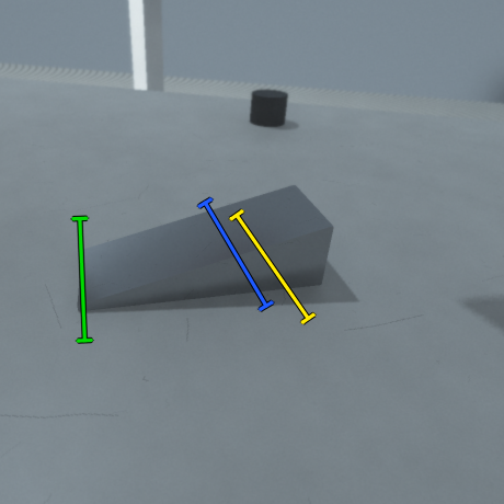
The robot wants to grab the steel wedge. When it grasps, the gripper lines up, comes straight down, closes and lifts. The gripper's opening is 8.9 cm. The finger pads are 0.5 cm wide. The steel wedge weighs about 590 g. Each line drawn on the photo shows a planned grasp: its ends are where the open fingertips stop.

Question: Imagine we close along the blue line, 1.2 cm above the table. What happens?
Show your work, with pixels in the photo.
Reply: Open fingertips: [205, 202] and [266, 305]
Way in: clear.
The fingers overlap it by 1.0 cm from their tips.
Width at the pads: 4.2 cm
Once gripped, the pads press on it head-on.
Weight: about 590 g
Center of mass: [228, 248], 0.1 cm horizontally from the middle of where it's gripped
The pads can hold that.
Answer: It's held firmly, and lifts cleanly.
